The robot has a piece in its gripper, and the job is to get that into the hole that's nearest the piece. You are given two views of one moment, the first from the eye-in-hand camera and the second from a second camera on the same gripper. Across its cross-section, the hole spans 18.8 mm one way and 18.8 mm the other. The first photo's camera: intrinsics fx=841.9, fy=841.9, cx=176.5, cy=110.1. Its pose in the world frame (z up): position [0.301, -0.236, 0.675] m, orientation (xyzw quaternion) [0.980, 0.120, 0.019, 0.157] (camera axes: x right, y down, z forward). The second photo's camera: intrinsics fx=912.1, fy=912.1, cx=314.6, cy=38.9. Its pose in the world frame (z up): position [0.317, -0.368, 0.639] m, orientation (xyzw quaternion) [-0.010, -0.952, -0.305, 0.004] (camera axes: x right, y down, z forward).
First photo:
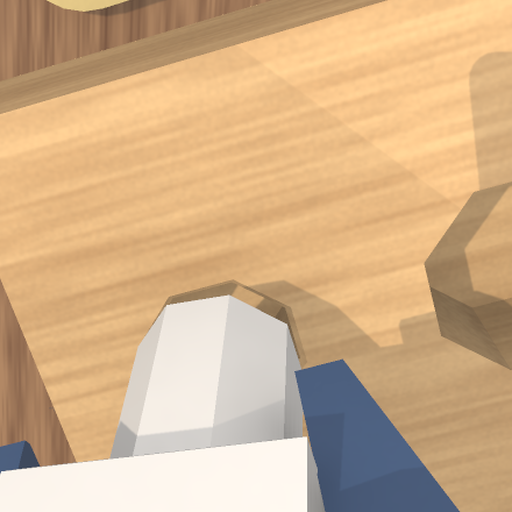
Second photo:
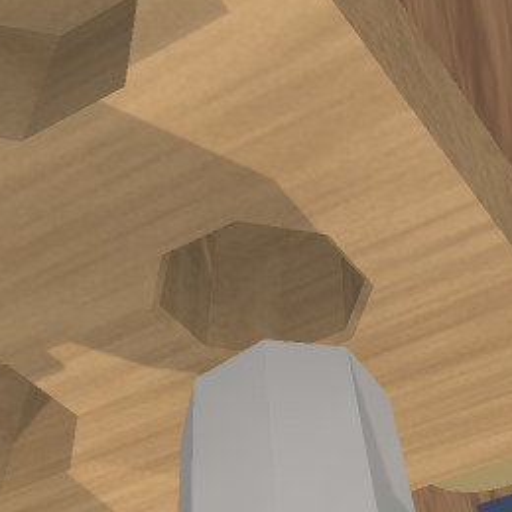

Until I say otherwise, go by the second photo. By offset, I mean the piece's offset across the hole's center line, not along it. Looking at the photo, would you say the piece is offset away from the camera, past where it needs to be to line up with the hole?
Yes

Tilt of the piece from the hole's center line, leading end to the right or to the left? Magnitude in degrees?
4.8° left

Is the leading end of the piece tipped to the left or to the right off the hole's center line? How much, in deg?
4.8° left

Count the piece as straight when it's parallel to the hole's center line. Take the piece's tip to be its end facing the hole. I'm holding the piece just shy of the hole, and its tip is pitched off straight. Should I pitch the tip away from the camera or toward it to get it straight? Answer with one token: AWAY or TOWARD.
TOWARD

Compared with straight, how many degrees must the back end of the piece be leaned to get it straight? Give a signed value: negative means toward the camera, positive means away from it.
+10.7°
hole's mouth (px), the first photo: x=222, y=354
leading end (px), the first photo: x=219, y=360
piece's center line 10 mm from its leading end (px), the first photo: x=211, y=426
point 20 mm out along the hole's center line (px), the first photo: x=232, y=464
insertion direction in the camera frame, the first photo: [0.00, -0.31, 0.95]
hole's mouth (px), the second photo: x=260, y=299
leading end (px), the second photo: x=284, y=418
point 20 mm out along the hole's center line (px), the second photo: x=252, y=505
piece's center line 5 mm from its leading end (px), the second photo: x=289, y=464
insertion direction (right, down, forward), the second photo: [-0.01, -0.58, 0.81]
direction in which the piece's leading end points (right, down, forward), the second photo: [-0.11, -0.42, 0.90]
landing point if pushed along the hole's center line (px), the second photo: x=286, y=332
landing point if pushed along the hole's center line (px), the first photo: x=216, y=316

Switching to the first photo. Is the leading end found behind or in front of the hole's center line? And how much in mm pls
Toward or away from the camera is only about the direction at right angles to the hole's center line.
5.7 mm in front

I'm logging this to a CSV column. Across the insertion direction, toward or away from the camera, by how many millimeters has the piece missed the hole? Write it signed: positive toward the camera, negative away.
5.7
